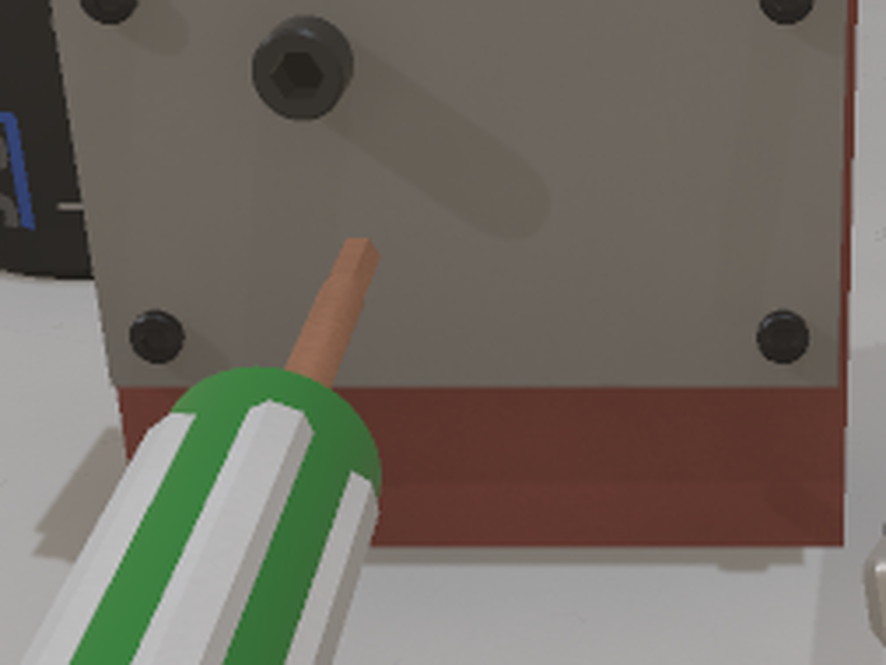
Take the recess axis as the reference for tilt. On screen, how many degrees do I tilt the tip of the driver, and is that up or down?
4°, down
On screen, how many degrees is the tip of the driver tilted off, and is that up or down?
4°, up
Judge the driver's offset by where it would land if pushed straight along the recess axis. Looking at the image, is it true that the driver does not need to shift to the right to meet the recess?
Yes
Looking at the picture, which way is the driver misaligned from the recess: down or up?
Down
